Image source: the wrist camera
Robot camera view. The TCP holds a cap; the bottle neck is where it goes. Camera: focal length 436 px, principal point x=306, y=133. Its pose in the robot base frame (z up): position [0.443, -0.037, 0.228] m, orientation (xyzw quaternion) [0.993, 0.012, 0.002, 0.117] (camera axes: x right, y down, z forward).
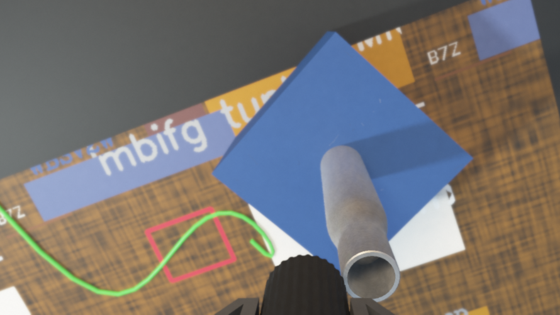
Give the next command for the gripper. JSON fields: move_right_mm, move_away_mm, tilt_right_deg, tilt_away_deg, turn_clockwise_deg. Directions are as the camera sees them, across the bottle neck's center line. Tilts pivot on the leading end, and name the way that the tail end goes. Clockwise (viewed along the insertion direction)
{"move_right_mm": 16.2, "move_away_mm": -0.2, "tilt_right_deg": 0, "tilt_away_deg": 4, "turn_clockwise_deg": 0}

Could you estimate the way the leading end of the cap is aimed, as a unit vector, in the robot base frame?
[0.01, -0.07, -1.00]

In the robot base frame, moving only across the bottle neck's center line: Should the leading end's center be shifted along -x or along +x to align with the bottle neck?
+x

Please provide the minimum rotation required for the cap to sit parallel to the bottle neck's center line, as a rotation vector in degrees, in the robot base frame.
[4, 1, 0]

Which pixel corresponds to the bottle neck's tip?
x=371, y=277

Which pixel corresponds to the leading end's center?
x=305, y=292

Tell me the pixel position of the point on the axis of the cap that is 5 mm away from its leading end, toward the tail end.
x=305, y=303

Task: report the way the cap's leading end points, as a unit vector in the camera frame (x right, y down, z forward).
[0.01, -0.16, 0.99]

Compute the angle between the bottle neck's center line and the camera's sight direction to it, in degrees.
32.6°

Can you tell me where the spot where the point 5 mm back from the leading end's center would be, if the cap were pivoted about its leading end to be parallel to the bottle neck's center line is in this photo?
x=305, y=305

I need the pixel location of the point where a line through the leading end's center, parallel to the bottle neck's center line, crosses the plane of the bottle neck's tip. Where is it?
x=305, y=286

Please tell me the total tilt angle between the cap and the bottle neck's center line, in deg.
4.2°
